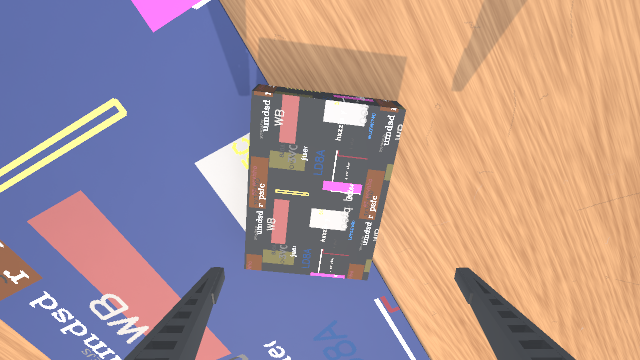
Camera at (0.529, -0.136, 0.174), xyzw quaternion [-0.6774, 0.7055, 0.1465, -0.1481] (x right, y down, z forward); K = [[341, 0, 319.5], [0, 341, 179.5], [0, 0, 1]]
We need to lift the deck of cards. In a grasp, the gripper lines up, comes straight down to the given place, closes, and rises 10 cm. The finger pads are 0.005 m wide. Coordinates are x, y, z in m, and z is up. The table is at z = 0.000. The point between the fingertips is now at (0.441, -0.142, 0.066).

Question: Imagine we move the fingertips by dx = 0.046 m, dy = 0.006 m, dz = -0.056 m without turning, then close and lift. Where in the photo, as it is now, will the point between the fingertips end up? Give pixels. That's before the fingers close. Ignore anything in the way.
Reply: (319, 123)

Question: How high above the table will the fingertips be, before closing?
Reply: 0.010 m

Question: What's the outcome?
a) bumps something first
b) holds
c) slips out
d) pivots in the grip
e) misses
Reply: b
